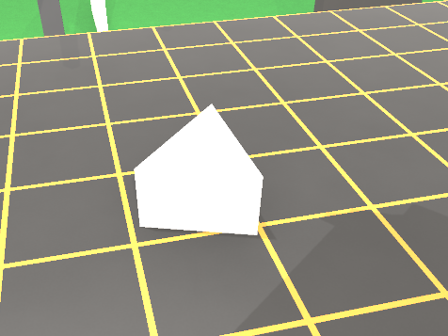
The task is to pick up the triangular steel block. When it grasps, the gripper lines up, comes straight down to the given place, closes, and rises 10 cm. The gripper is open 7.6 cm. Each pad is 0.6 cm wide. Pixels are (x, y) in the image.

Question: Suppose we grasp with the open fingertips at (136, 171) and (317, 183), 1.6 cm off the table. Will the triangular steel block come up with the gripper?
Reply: Yes.
